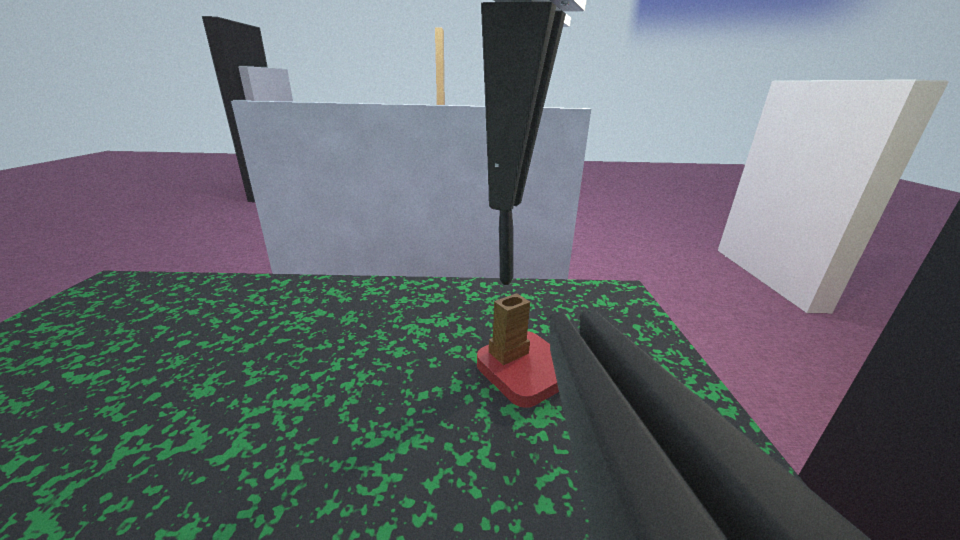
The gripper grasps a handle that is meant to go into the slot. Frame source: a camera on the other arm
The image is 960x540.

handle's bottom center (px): (506, 282)
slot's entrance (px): (512, 301)
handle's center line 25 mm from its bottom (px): (506, 251)
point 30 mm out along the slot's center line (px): (514, 266)
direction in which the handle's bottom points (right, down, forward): [0.04, 0.94, 0.34]
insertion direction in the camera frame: [-0.02, 0.90, 0.44]
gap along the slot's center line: 14.0 mm
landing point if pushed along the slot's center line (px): (505, 298)
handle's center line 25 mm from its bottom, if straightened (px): (508, 252)
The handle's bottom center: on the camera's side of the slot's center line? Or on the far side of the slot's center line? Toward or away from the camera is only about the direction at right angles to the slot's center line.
far side
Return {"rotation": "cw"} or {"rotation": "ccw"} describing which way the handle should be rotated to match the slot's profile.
{"rotation": "cw"}
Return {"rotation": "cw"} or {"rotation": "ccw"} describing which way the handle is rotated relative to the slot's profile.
{"rotation": "ccw"}
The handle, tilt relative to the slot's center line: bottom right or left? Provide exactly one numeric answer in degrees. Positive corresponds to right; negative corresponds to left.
4
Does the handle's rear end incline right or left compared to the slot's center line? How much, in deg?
4° left
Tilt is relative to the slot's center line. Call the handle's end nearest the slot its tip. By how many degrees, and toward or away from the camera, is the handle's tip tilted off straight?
5 degrees, toward the camera.
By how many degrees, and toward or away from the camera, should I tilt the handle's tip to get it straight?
5 degrees, away from the camera.
